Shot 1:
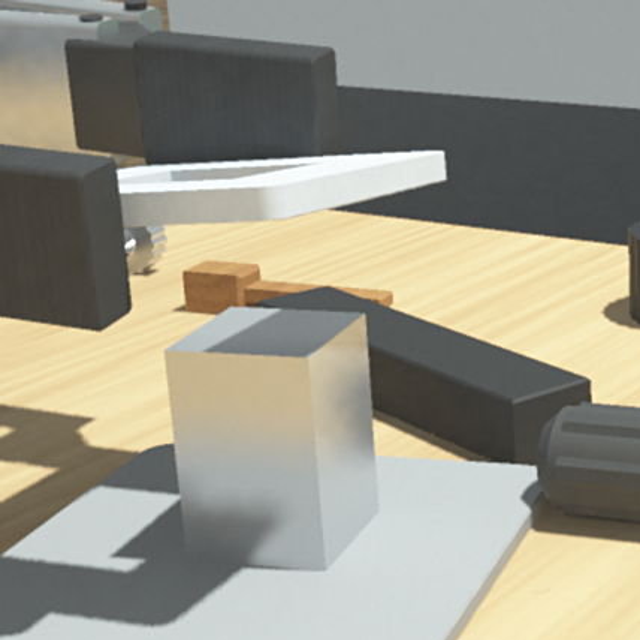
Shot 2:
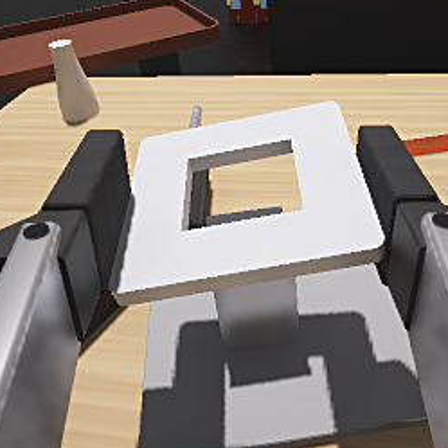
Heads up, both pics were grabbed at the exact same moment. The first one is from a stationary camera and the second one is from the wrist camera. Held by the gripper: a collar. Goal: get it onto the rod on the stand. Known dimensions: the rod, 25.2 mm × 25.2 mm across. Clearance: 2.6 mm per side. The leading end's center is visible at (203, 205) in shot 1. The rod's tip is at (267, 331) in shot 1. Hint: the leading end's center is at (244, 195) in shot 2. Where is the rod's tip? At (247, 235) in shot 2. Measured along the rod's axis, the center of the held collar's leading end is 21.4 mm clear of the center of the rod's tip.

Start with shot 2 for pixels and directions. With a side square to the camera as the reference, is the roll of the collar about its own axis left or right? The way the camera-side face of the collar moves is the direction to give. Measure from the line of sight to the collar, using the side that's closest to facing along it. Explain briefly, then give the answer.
Across its leading end, its midline runs from (133, 216) to (358, 174)
Square to the camera, that would run from (132, 227) to (354, 164)
So it's rolled about 8° left
Final answer: left

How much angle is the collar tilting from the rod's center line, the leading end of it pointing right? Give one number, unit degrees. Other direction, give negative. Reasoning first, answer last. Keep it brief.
Leading end at (244, 195)
10 mm back along its center line: (236, 167)
If it were straight, that would be at (240, 164)
The difference has a component of 4.5 px left
At about 3.85 px/mm, that's 4.5 / 3.85 = 1.2 mm
Its back end leans asin(1.2 / 10) = 7° that way, so its leading end points right
Final answer: +7

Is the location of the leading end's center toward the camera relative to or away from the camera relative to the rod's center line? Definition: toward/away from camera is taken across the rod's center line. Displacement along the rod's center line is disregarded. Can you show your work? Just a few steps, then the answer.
Shot 2: leading end at (244, 195), rod at (247, 235)
Shot 1: leading end at (203, 205), rod at (267, 331)
Let g be the gap along the axis, d the offset away from shot 2's camera, and s the offset to the right in shot 2
s ≈ 0.5 mm
In shot 2 it looks 10.6 mm out along the axis: 0.77 g + 0.64 d = 10.6
In shot 1 it looks 21.6 mm out along the axis: 0.96 g - 0.13 d - 0.26 s = 21.6
Solving: g = 21.4 mm, d = -9.2 mm
Final answer: toward

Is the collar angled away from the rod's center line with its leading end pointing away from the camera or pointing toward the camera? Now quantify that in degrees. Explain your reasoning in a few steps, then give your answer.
If it were straight, the collar would be seen about 55° from end-on
It's seen about 51° from end-on
Its back end leans 55 - 51 = 4° toward the camera, so its leading end points away from the camera
Final answer: away, 4°
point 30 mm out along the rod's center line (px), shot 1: (251, 155)
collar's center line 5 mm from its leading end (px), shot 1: (199, 175)
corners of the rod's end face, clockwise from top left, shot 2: (206, 216), (281, 205), (294, 256), (208, 268)
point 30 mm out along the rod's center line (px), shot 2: (236, 151)
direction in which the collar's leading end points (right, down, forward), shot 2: [0.19, 0.76, 0.63]
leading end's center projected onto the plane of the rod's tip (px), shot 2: (251, 254)
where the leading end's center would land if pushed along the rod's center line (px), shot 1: (216, 329)
